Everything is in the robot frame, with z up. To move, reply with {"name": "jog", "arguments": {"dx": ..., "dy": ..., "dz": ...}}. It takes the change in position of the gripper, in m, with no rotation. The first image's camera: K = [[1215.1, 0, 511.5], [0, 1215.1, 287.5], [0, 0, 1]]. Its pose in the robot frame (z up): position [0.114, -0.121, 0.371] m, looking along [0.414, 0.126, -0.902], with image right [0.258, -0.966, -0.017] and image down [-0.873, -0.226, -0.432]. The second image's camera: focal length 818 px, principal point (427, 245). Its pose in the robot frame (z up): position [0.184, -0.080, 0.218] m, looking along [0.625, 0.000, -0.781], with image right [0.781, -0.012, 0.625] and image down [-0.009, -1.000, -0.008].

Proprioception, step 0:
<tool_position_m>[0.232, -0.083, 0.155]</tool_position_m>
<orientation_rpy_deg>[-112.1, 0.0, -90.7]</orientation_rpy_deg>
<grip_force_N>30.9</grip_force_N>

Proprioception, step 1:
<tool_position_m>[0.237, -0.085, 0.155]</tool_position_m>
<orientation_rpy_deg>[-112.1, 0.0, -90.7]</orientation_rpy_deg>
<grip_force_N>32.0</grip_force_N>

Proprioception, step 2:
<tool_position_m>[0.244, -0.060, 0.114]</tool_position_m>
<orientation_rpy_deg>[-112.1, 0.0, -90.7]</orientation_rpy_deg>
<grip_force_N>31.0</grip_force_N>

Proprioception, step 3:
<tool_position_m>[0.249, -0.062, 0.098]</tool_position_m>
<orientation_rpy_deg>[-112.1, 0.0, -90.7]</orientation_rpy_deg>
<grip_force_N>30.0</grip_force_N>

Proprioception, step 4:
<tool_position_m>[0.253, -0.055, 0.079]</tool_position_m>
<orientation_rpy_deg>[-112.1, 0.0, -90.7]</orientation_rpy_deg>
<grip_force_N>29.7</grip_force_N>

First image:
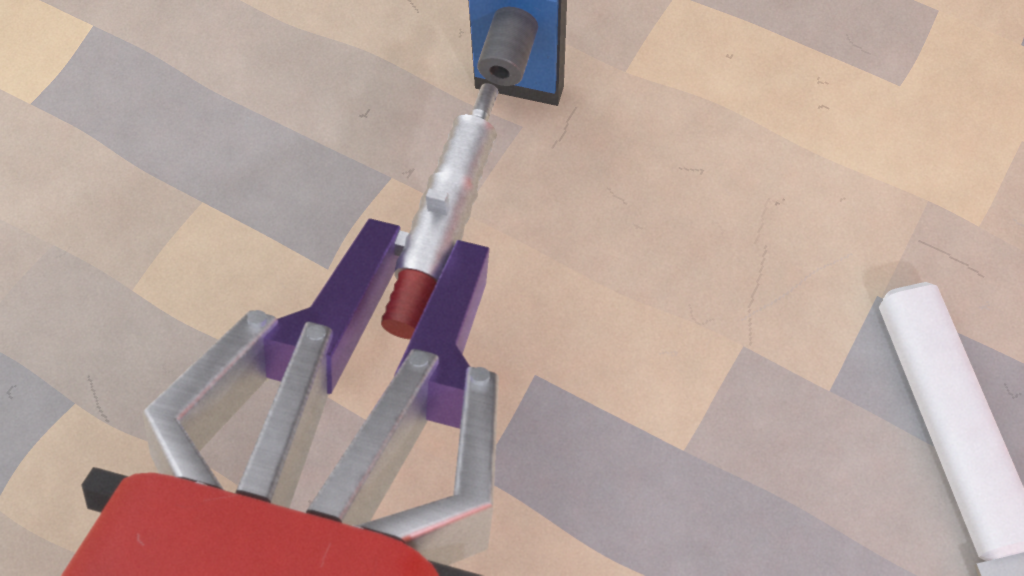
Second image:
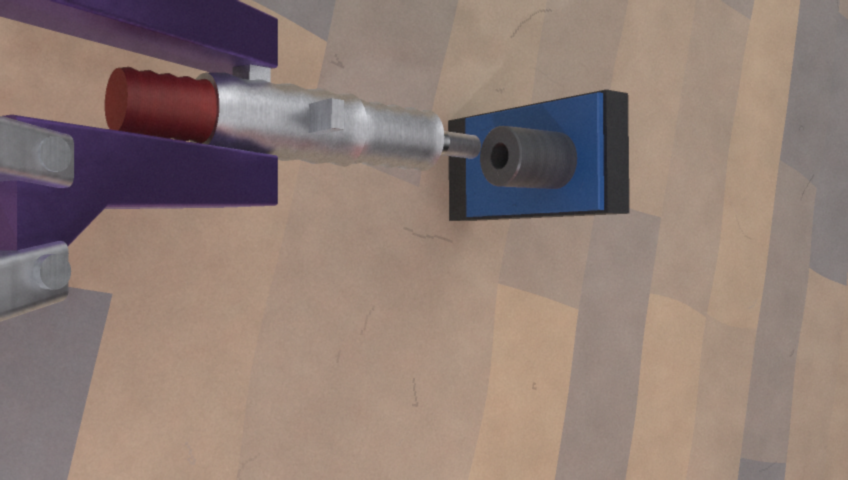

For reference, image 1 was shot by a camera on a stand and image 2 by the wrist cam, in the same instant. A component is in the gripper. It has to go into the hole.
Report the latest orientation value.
[-112.1, 0.0, -90.7]

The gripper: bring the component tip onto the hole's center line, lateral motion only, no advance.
{"name": "jog", "arguments": {"dx": 0.000, "dy": -0.002, "dz": 0.006}}

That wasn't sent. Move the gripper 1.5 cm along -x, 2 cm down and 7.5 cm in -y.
{"name": "jog", "arguments": {"dx": -0.015, "dy": -0.075, "dz": -0.020}}
